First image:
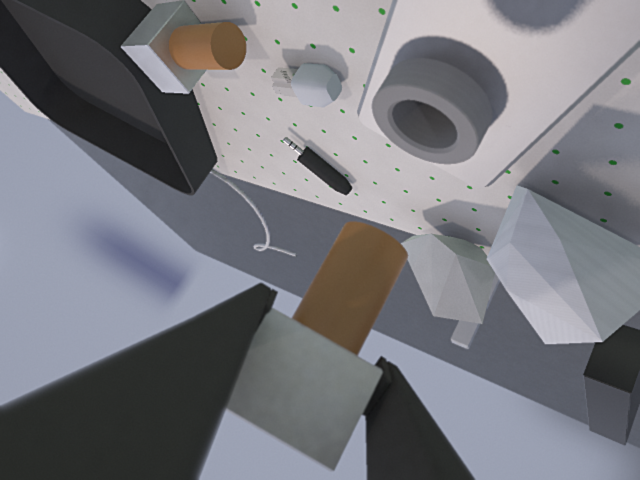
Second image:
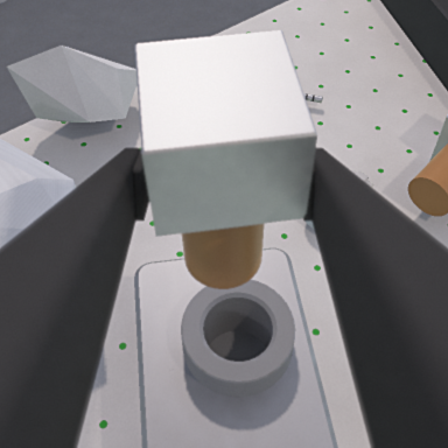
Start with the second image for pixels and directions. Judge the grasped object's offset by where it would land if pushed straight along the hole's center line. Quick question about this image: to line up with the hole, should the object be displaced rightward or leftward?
It should be displaced rightward.
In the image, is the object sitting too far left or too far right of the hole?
Left
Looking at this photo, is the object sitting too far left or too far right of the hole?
It's sitting too far left.
